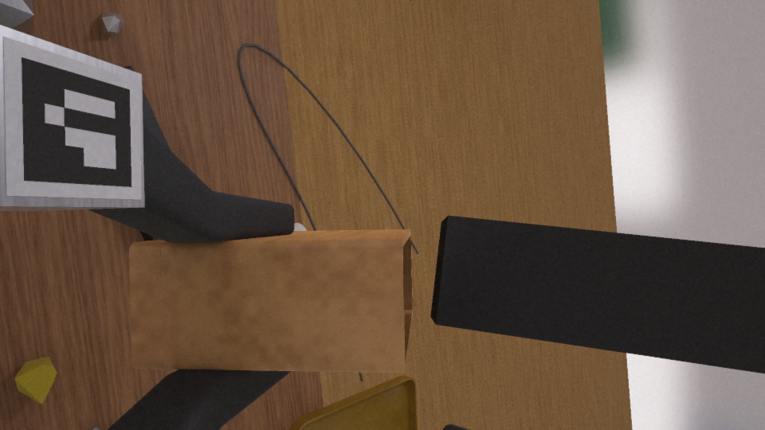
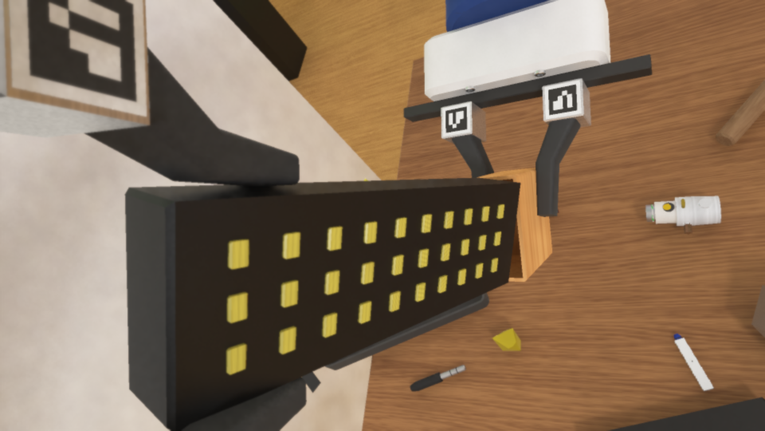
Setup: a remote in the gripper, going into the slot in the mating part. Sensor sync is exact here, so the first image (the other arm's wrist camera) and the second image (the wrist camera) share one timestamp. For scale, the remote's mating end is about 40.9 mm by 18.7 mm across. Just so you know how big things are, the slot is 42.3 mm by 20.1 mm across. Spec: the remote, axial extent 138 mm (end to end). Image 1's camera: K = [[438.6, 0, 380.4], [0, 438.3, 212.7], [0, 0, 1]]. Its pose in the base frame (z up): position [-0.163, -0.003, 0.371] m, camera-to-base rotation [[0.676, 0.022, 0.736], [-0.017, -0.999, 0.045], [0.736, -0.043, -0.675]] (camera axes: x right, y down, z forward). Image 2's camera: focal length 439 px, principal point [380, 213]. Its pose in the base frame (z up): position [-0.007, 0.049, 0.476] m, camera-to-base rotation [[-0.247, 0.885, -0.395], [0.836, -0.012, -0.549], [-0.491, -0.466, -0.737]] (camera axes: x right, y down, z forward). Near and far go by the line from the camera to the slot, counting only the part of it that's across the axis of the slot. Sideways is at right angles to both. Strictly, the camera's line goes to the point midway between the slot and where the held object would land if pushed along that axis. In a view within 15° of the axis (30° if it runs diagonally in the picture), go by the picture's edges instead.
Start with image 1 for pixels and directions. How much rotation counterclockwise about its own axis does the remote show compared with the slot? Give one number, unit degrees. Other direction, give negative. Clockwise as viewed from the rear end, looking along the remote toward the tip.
-11
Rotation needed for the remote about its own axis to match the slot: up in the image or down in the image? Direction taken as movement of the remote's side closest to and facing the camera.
down
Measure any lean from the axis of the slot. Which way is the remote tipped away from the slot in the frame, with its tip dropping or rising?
rising
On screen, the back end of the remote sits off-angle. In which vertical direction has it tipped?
Down
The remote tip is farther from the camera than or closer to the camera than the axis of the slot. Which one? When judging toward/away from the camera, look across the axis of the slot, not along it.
closer
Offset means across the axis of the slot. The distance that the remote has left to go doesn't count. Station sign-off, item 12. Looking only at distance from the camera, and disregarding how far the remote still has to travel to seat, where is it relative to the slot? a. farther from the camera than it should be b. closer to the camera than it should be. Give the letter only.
b
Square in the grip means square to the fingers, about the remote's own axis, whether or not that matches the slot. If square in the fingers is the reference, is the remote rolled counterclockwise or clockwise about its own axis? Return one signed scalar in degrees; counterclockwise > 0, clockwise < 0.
-10
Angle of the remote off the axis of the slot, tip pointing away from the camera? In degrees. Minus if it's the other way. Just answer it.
4
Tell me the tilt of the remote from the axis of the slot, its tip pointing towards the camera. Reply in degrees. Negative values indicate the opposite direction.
-4
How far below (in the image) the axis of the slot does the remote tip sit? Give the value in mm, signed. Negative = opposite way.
-2.0
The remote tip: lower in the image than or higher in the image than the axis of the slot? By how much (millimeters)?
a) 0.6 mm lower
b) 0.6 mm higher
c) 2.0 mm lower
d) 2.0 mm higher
d
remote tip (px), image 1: [439, 275]
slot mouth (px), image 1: [408, 285]
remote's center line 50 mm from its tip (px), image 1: [697, 308]
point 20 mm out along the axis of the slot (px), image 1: [501, 284]
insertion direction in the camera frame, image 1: [-0.99, 0.02, 0.10]
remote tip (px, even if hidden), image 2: [494, 229]
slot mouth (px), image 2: [494, 229]
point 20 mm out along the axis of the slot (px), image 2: [478, 239]
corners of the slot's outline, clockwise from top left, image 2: [467, 183], [512, 178], [523, 278], [477, 277]
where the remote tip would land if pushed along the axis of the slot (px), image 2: [499, 226]
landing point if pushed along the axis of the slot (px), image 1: [408, 275]
